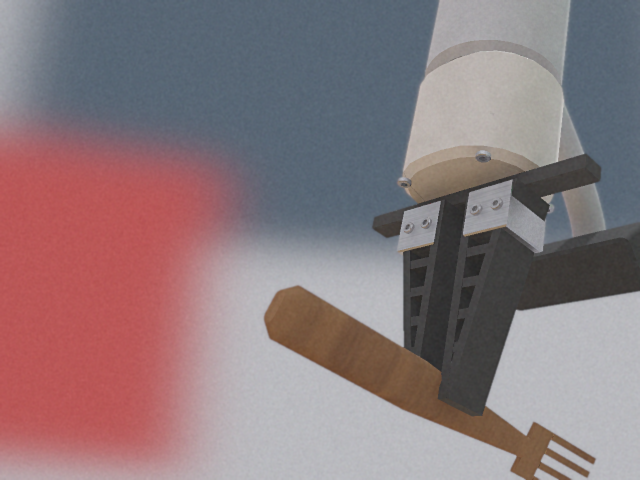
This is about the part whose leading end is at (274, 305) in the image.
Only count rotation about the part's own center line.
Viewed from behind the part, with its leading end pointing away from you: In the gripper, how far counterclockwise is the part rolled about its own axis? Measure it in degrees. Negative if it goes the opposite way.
+22

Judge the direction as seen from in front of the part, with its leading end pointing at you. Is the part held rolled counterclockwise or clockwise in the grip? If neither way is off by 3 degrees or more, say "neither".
Clockwise
